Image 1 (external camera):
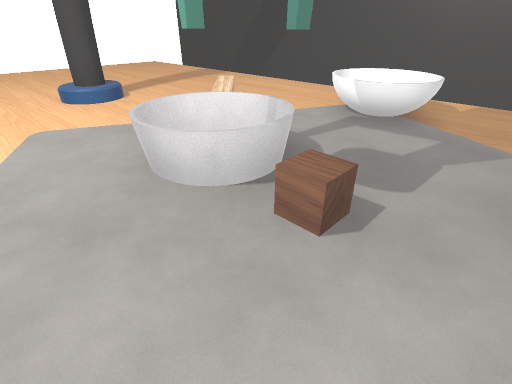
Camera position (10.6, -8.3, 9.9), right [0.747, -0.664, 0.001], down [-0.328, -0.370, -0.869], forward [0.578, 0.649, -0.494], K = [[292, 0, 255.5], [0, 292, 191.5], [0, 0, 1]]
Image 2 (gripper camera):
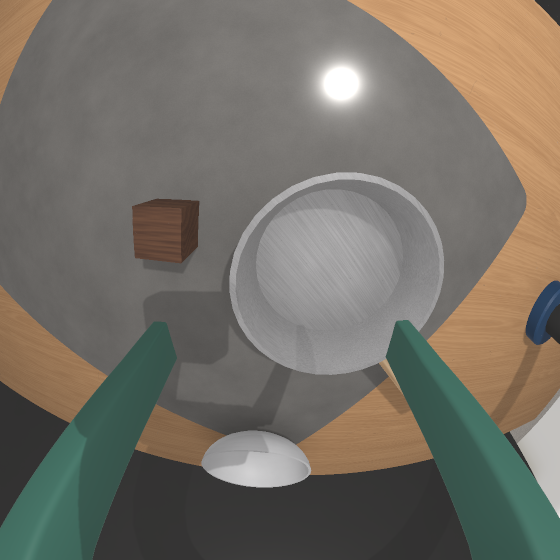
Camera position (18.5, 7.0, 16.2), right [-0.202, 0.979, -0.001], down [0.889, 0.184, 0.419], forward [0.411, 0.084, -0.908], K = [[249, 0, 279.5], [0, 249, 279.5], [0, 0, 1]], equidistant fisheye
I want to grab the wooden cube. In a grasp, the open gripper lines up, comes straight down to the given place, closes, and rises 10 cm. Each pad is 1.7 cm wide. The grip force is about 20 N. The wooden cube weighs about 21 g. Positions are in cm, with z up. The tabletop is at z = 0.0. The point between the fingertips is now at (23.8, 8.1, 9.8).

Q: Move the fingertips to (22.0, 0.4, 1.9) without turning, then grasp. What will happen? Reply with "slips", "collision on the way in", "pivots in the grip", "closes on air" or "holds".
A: holds

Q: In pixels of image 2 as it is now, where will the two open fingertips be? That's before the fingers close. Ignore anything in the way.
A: (116, 219) and (224, 209)

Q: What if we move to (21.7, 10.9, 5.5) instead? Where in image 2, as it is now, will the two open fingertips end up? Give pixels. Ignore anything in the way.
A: (264, 260) and (418, 261)

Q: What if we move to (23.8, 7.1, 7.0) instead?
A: (173, 299) and (349, 299)

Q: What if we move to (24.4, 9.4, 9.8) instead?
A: (205, 361) and (410, 355)

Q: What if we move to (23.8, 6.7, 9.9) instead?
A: (136, 334) and (356, 338)

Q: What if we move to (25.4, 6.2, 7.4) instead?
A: (154, 328) and (319, 331)

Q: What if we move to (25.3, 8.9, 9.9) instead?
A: (193, 378) and (392, 375)

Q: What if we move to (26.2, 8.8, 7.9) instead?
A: (202, 359) and (368, 357)

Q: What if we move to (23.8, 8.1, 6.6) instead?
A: (196, 299) and (365, 298)
